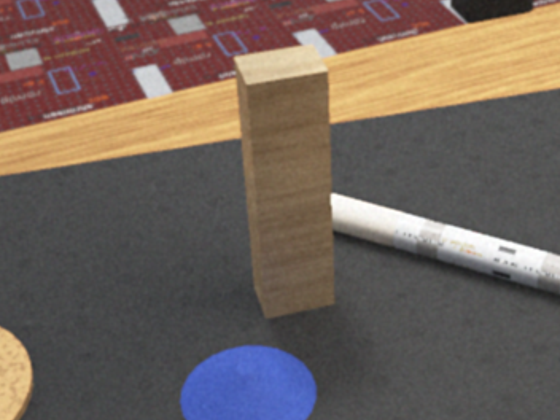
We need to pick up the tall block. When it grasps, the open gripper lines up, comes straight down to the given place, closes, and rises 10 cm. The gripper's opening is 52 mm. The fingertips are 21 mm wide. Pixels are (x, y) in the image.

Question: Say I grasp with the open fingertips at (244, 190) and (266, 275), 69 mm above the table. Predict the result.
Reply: A finger hits the tall block on the way in.
